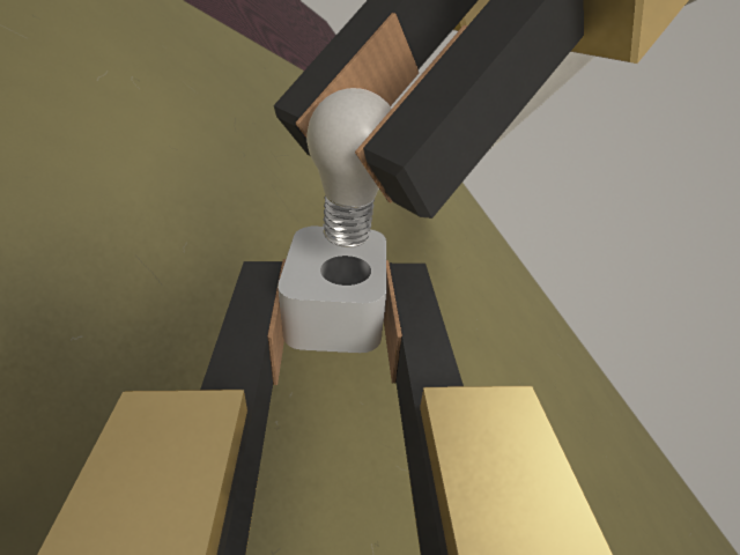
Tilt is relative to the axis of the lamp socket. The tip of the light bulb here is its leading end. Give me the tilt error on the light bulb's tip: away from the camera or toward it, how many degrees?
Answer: Away from the camera, 4.0°

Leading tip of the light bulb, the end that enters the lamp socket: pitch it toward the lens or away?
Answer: Toward the lens

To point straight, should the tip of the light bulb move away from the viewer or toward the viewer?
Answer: toward

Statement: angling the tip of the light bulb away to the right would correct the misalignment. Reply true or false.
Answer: true

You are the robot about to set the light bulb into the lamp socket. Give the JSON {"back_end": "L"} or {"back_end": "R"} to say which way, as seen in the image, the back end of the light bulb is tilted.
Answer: {"back_end": "R"}
